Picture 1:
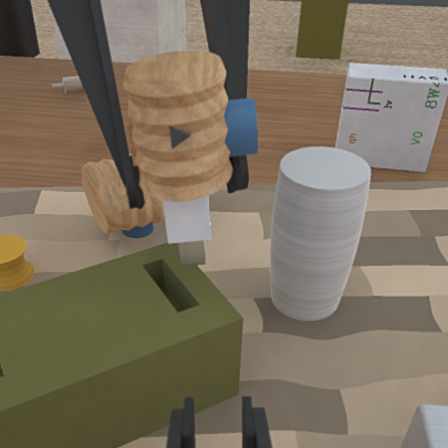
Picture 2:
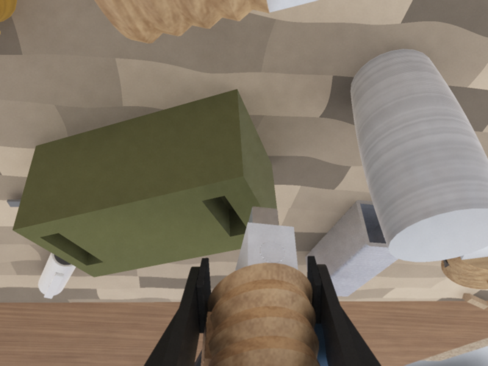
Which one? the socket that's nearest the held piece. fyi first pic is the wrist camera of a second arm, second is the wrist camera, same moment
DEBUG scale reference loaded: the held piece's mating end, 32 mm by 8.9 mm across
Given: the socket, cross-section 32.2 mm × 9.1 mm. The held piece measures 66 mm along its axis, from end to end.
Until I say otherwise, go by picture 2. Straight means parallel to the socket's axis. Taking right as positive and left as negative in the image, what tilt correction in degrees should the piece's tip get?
-3°

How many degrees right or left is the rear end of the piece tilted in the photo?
3° left.

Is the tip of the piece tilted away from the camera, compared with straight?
Yes

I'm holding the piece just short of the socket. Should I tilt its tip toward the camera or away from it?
Toward the camera.

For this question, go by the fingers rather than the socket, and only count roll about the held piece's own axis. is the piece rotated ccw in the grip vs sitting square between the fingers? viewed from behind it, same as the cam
no

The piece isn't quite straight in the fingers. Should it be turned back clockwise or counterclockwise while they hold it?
It should be turned back counterclockwise, 11 degrees.

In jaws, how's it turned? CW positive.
+11°

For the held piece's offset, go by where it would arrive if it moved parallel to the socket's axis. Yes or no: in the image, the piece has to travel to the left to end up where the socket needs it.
Yes

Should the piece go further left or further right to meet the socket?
left

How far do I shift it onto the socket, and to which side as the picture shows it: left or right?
10.9 mm to the left

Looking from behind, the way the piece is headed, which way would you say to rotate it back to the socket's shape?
Counterclockwise.

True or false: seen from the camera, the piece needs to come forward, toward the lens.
False

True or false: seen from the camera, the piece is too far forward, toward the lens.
True

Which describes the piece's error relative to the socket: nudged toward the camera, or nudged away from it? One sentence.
It's nudged toward the camera.
